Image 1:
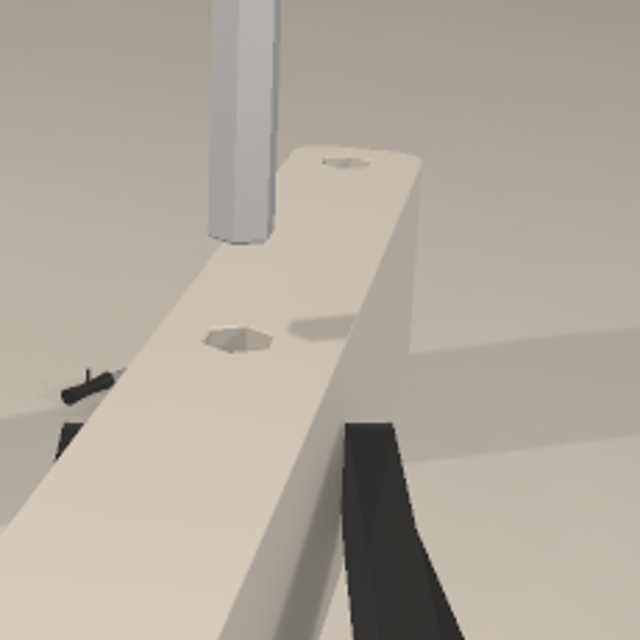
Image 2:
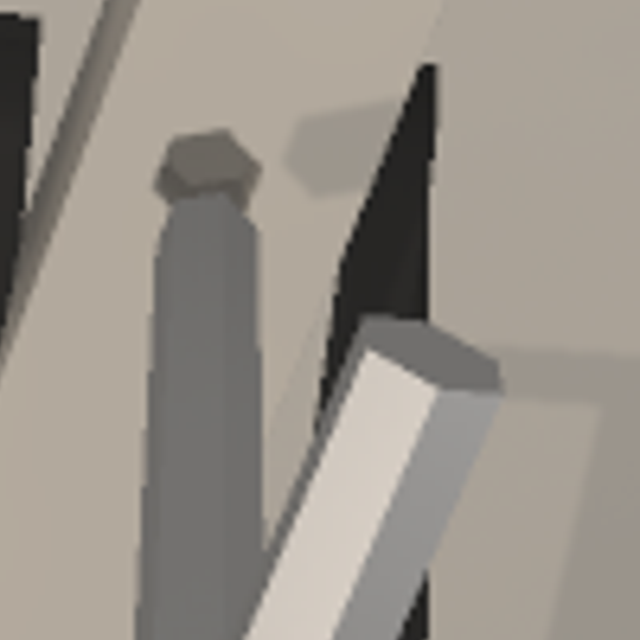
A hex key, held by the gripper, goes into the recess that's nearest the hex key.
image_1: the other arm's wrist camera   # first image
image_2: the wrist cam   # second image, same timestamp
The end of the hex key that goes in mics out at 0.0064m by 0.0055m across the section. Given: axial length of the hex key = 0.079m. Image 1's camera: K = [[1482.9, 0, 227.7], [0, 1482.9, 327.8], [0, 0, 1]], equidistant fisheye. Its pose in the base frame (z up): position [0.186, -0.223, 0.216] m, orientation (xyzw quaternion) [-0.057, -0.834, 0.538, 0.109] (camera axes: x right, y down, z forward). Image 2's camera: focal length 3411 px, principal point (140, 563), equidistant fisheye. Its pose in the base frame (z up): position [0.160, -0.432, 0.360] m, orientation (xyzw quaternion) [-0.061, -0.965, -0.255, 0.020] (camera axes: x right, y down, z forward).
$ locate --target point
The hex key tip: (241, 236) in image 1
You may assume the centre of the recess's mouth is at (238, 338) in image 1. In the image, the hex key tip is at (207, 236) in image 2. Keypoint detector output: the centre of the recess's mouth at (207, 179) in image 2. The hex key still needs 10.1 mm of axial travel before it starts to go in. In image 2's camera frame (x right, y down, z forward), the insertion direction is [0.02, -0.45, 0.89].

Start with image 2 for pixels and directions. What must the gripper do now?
It's lined up and straight, so guide it straight in.
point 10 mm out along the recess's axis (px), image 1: (240, 237)
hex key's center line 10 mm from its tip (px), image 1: (243, 130)
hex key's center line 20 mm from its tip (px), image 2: (204, 366)
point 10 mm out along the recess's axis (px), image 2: (206, 236)
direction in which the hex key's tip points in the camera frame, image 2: [0.02, -0.45, 0.89]
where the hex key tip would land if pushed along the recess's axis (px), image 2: (207, 178)
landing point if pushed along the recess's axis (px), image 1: (238, 338)
